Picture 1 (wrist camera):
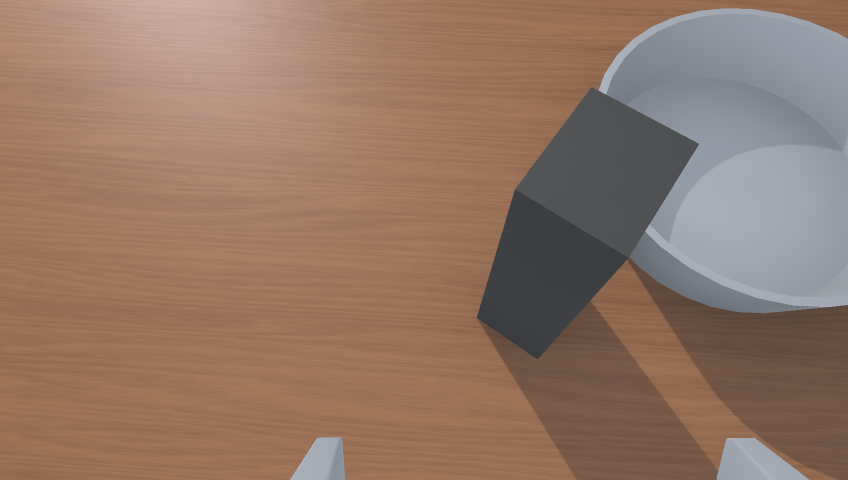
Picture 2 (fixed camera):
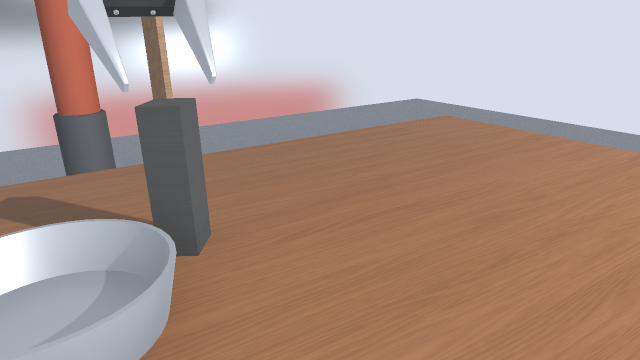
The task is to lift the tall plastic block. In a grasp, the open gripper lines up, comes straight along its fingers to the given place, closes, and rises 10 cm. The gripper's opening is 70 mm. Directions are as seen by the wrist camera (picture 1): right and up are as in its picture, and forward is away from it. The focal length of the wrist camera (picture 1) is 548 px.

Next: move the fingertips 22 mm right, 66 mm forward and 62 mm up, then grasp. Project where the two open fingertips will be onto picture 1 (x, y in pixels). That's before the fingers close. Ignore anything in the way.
(447, 172) and (676, 171)

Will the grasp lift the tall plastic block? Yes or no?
Yes

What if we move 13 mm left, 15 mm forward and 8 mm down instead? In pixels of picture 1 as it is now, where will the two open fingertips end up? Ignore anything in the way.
(294, 469) and (622, 470)

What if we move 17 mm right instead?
(434, 458) and (812, 459)

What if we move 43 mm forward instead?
(367, 393) and (632, 393)

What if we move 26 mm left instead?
(206, 461) and (583, 461)

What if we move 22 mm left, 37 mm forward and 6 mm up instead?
(279, 375) and (556, 375)

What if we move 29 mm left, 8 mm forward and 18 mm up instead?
(206, 352) and (554, 352)

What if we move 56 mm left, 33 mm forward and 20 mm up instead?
(136, 325) and (420, 324)

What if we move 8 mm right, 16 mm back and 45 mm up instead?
(379, 215) and (827, 214)
